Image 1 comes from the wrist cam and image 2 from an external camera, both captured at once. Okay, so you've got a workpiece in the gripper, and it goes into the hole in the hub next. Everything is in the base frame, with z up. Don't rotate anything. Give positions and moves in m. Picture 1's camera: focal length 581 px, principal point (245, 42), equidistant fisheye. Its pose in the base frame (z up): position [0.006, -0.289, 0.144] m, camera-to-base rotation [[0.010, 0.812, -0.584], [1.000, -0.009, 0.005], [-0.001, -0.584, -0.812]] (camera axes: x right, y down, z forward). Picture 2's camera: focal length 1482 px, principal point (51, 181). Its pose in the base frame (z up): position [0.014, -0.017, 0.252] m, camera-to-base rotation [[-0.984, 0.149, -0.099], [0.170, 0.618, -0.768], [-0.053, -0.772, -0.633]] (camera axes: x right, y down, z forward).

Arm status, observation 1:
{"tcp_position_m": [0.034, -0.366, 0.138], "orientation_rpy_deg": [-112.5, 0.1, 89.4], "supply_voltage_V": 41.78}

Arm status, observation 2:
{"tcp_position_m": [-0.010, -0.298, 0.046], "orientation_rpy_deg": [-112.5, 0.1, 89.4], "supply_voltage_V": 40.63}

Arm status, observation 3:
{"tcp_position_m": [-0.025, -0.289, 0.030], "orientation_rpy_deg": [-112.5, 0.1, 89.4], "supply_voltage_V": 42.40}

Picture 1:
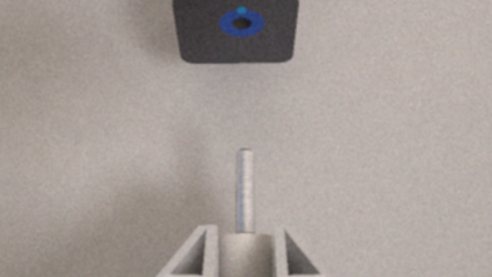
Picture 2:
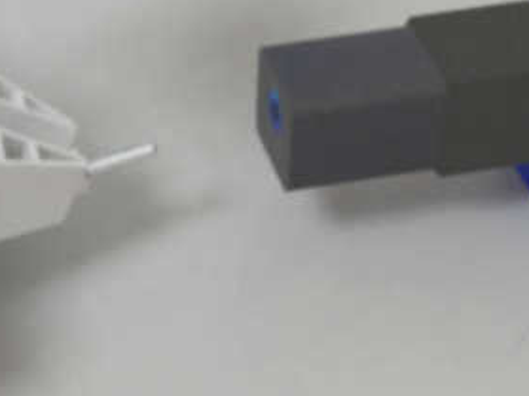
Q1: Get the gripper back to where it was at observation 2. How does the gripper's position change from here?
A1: [0.015, -0.009, 0.016]

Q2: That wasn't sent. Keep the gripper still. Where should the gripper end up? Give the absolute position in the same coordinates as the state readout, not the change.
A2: [-0.025, -0.289, 0.030]

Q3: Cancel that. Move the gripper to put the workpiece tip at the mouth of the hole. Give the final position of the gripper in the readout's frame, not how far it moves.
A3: [-0.054, -0.290, 0.035]
